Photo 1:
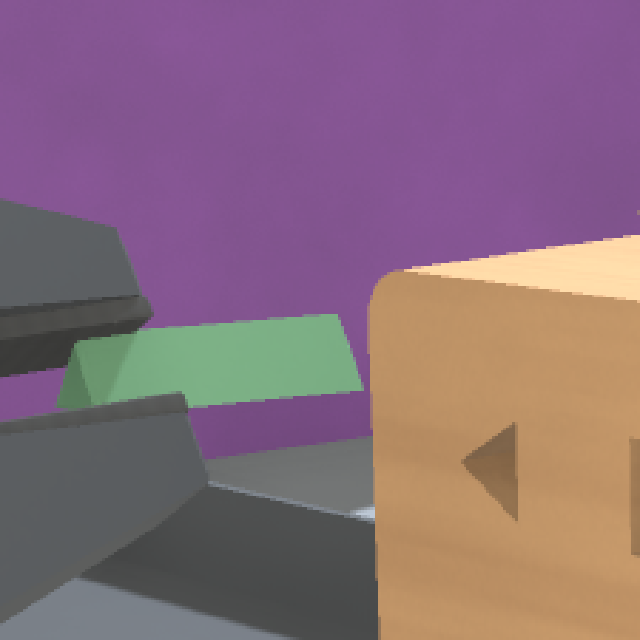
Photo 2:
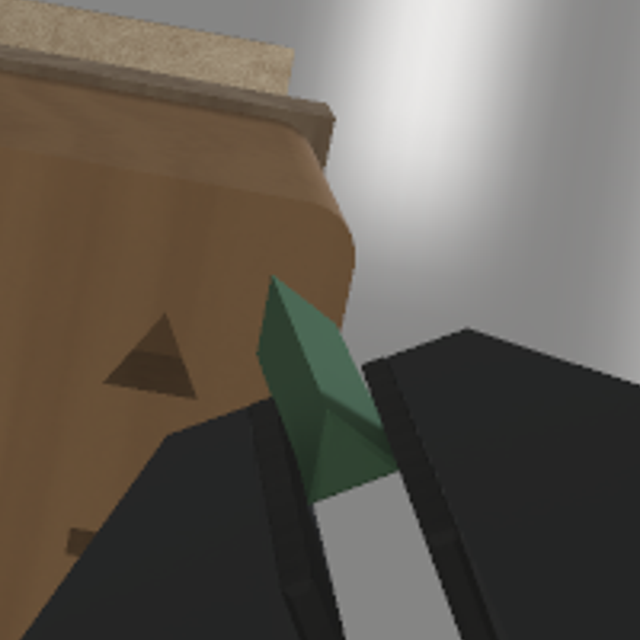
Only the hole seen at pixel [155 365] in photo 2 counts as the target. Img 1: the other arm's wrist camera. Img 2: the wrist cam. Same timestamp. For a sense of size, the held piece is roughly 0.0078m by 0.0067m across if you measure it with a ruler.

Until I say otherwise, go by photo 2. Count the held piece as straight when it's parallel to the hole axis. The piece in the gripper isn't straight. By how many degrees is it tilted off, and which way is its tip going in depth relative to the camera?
2°, tip toward the camera

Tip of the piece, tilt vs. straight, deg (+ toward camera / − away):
2°

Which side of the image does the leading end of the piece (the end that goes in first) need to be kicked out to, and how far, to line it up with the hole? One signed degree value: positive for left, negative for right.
-3°

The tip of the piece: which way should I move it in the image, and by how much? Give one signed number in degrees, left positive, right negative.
-3°

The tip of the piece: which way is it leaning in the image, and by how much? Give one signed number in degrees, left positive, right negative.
3°

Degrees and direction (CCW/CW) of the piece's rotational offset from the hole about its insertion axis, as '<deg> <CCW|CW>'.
31 CCW

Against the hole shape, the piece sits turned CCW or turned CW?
CCW

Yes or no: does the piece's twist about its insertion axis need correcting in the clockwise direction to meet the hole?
Yes

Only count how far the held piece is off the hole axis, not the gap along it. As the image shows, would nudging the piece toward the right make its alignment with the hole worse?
Yes

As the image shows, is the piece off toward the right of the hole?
Yes

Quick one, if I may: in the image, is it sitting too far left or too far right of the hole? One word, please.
right

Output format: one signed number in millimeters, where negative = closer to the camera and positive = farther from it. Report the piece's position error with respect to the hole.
-6.6

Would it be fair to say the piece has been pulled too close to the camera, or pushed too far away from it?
pulled
